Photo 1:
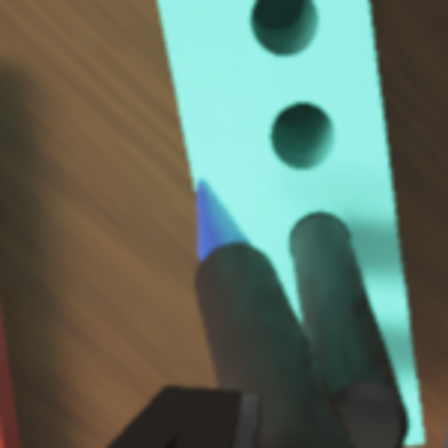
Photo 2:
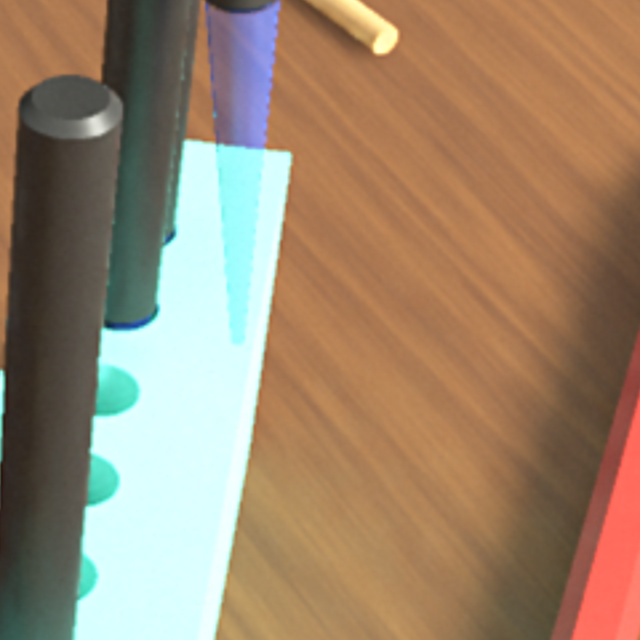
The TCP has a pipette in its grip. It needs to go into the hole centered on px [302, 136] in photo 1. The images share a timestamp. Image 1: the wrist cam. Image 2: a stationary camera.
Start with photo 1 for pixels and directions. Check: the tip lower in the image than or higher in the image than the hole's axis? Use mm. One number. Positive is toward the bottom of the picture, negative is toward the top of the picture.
4.4
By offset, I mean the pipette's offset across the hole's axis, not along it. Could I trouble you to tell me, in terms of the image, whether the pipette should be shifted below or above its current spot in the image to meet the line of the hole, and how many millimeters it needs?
Above, 4.4 mm
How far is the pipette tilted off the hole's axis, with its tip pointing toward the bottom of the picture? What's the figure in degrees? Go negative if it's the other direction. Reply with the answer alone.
-2.3
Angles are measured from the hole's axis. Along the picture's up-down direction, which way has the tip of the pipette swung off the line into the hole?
Upward
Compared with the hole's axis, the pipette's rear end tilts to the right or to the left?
Right
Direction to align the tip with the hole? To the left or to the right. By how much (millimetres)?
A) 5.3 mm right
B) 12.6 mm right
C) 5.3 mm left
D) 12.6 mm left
B
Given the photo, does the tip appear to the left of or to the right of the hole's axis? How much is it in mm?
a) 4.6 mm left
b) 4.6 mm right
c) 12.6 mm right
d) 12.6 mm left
d
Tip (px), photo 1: [202, 183]
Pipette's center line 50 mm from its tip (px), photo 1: [249, 320]
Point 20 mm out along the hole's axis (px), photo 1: [311, 165]
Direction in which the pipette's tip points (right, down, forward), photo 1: [-0.16, -0.48, 0.87]
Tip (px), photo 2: [237, 341]
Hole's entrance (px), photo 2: [99, 390]
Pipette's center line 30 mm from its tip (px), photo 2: [241, 80]
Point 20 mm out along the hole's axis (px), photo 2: [113, 235]
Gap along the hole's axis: 6.9 mm
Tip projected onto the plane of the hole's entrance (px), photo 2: [230, 393]
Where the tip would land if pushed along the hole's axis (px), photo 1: [204, 172]
